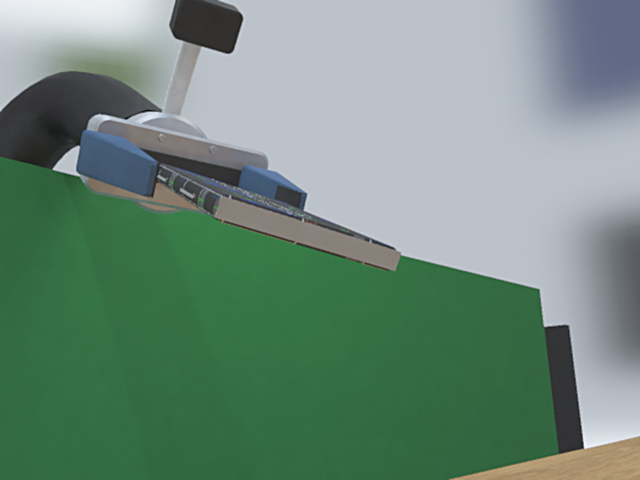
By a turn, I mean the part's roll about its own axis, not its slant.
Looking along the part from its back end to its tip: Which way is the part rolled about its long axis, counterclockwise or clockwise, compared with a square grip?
counterclockwise

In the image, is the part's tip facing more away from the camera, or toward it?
toward

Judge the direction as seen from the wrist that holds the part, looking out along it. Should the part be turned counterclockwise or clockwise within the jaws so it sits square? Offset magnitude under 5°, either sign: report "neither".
clockwise

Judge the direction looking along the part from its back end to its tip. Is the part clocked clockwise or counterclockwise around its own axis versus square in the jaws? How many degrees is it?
6° counterclockwise
